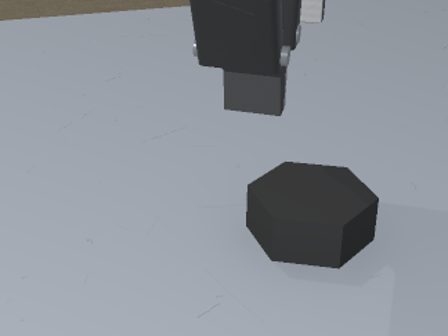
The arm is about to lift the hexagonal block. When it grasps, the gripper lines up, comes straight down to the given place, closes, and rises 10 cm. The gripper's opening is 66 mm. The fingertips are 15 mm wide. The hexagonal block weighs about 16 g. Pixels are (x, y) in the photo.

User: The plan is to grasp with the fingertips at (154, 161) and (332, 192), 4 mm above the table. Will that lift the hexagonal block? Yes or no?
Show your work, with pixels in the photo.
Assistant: Way in: a finger hits the hexagonal block at (331, 174).
Answer: No
